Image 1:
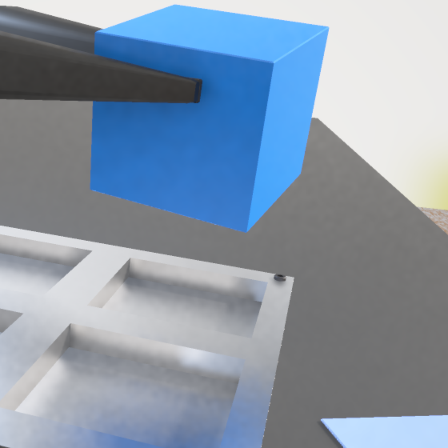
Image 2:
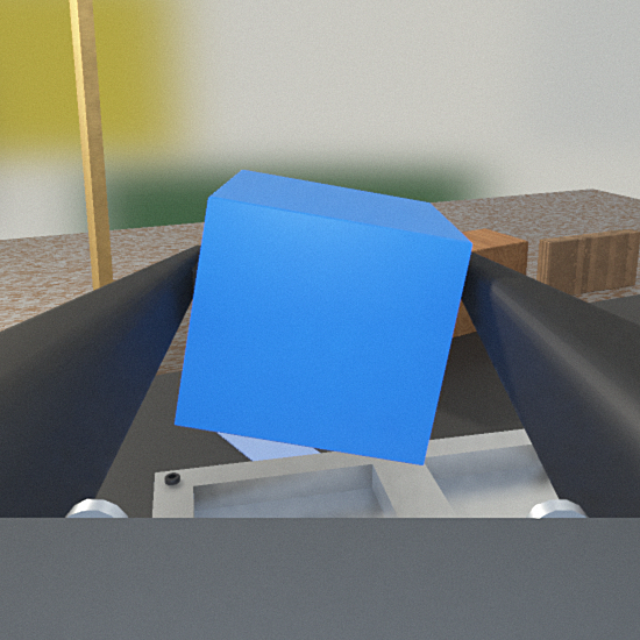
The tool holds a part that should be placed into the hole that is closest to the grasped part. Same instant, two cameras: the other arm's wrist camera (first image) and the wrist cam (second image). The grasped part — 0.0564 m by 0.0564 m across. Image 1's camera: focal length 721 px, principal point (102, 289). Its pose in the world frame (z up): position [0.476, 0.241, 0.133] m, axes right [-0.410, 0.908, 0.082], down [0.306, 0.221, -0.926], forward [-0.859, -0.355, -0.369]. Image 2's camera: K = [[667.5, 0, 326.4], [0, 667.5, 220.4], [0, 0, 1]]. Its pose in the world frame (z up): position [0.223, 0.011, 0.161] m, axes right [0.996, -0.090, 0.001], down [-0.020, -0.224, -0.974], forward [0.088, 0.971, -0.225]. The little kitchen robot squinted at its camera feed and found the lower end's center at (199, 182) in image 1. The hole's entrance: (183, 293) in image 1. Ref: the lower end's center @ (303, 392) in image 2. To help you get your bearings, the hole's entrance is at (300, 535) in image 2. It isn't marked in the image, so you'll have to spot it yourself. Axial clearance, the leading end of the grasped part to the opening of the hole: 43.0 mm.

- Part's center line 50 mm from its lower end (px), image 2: (337, 208)
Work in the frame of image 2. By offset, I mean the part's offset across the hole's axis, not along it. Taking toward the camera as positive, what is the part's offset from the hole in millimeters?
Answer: -0.6 mm
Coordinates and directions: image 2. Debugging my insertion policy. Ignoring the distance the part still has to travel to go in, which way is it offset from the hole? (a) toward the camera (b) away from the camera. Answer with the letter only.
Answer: b
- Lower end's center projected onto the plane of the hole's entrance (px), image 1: (184, 294)
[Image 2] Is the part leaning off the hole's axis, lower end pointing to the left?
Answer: Yes
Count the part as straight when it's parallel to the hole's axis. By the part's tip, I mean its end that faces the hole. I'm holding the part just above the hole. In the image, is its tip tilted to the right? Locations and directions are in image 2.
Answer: No
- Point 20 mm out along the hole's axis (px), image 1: (190, 242)
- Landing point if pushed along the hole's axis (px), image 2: (304, 533)
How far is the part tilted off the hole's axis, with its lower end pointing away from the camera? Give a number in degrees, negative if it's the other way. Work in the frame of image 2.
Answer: -2.5
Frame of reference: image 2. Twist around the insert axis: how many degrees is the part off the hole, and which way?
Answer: 12.0°, clockwise
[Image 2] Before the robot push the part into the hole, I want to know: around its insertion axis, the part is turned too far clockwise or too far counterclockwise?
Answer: Too far clockwise
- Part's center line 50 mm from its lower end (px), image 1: (216, 36)
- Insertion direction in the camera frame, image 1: [-0.08, 0.93, 0.37]
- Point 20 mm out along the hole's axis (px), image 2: (300, 471)
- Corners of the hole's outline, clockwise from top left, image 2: (193, 486), (372, 463), (436, 597), (197, 637)
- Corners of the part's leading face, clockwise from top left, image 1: (89, 190), (162, 142), (300, 174), (246, 233)
